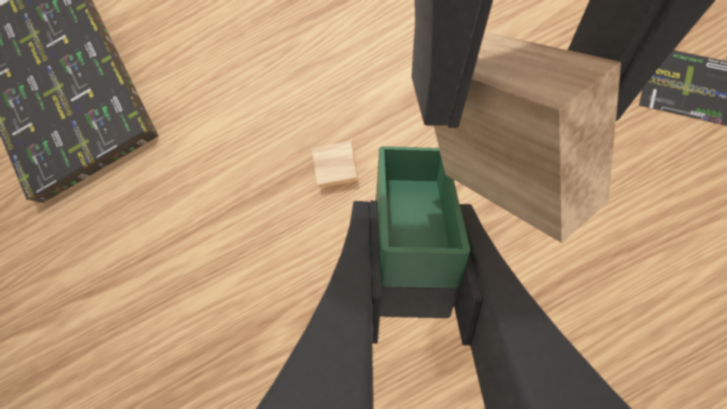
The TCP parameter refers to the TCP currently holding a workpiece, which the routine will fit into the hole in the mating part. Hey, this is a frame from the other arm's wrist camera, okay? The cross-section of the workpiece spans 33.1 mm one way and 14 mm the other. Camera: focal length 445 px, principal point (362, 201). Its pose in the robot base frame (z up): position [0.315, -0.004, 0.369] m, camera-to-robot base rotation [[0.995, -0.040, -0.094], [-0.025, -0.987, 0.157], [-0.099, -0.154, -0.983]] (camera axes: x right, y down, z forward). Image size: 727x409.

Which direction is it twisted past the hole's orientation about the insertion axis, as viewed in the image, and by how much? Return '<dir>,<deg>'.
counterclockwise,35
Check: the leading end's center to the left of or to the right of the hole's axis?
Right
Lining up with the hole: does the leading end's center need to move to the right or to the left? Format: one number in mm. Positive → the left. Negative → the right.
+21.5
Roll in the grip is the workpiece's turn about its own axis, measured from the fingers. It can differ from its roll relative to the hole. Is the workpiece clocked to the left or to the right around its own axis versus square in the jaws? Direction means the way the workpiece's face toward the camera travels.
Right
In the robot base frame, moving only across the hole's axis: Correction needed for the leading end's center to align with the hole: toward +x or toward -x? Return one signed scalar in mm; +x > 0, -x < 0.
-21.6
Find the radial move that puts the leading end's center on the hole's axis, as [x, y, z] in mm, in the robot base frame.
[-21.6, 3.2, 0.8]
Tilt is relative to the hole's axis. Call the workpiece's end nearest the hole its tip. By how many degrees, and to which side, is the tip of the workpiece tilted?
18° to the right
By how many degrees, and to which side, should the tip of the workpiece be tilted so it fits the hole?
18° to the left
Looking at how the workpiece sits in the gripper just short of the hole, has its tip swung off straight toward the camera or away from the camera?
Its tip has swung 8° away from the camera.
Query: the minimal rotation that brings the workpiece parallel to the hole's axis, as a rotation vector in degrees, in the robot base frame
[-3, 15, -12]
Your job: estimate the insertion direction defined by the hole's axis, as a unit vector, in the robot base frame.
[-0.12, -0.63, -0.77]
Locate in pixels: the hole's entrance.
(418, 192)
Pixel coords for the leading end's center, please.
(519, 187)
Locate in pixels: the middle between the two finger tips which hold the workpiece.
(509, 102)
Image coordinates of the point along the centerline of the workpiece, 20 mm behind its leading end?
(511, 114)
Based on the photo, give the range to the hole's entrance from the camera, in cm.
10.6 cm
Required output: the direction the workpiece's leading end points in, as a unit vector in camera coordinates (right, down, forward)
[0.31, 0.69, 0.66]
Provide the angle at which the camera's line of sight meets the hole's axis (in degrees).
50
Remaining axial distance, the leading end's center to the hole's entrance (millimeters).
4.8 mm
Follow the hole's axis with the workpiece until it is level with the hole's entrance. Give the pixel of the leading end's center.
(513, 203)
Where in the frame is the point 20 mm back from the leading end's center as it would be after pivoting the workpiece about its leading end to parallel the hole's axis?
(546, 108)
